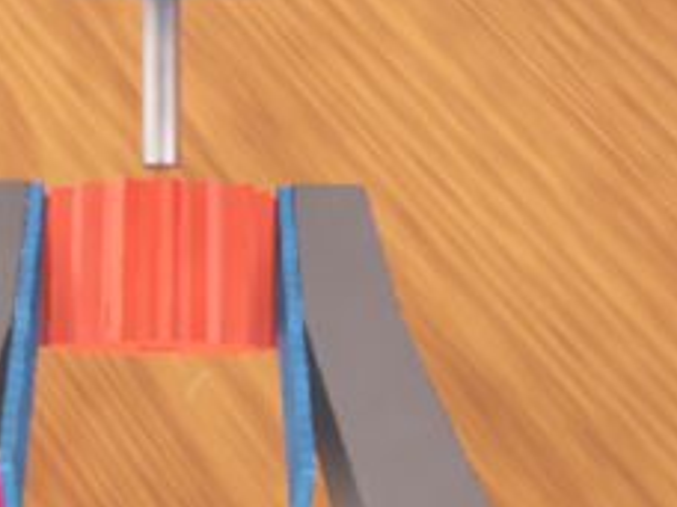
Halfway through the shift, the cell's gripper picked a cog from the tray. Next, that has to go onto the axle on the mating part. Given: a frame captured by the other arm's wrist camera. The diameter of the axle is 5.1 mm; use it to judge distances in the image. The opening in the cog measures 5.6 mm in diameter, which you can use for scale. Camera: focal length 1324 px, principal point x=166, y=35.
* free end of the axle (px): x=161, y=166
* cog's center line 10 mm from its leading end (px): x=159, y=276
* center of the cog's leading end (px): x=160, y=197
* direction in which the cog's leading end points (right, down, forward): [0.01, -0.96, 0.29]

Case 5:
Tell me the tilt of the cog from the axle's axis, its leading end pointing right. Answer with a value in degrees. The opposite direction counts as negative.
+1
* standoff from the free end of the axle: 3.8 mm
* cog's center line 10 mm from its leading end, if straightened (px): x=160, y=276
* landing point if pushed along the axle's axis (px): x=160, y=168
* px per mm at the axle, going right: 7.8
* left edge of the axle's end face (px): x=141, y=166
